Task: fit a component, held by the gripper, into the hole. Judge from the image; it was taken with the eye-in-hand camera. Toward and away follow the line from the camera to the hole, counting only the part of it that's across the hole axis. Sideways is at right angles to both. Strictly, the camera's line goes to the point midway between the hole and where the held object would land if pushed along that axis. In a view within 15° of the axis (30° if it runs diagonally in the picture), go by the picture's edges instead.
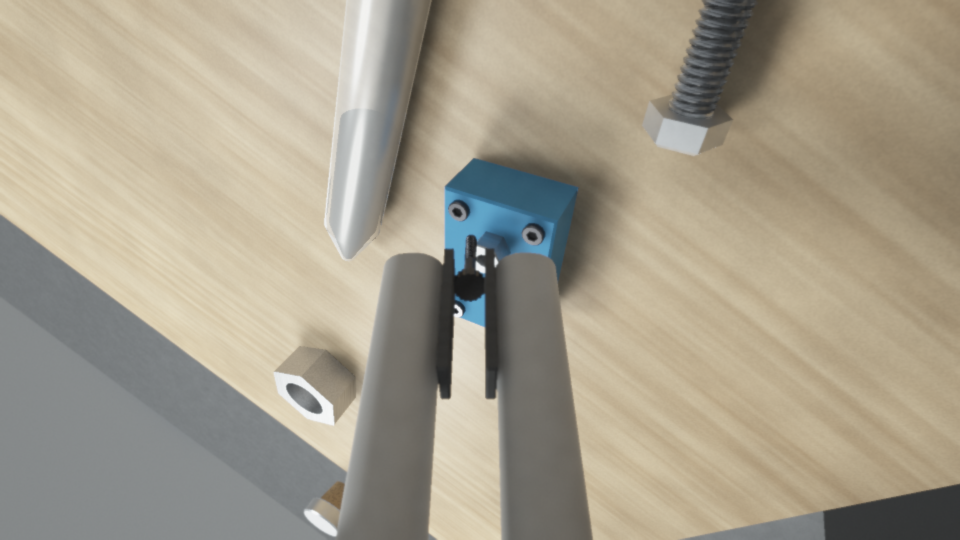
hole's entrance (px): (483, 260)
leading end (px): (471, 239)
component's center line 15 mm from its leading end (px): (470, 264)
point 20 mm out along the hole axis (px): (449, 306)
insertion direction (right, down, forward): [0.43, -0.58, 0.69]
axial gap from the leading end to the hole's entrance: 2.6 mm
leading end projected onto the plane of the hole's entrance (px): (475, 234)

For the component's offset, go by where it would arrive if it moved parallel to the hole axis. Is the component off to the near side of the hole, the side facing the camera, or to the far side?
near

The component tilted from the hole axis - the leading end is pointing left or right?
left

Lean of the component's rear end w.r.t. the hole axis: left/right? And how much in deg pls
15 deg right

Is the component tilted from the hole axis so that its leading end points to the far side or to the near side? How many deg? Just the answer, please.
24 deg to the far side
